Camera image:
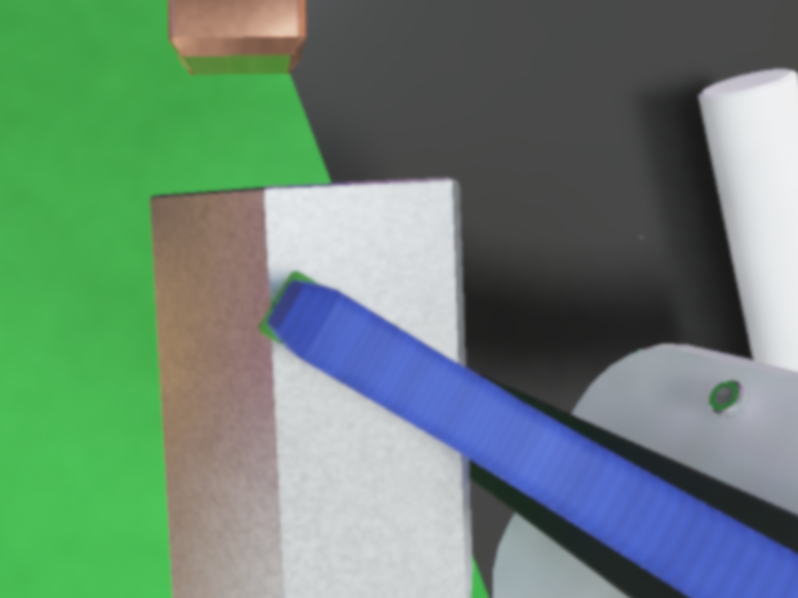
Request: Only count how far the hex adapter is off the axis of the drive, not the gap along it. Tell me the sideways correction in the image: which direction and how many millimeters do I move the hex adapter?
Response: Left, 7 mm
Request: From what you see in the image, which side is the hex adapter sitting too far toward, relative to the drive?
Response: The right
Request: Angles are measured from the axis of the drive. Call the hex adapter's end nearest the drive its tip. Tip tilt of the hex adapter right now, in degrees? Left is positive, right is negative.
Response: +2°
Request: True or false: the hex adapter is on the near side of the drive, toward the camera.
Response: True
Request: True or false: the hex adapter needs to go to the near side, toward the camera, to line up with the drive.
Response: False
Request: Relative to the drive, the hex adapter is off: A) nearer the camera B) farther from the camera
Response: A
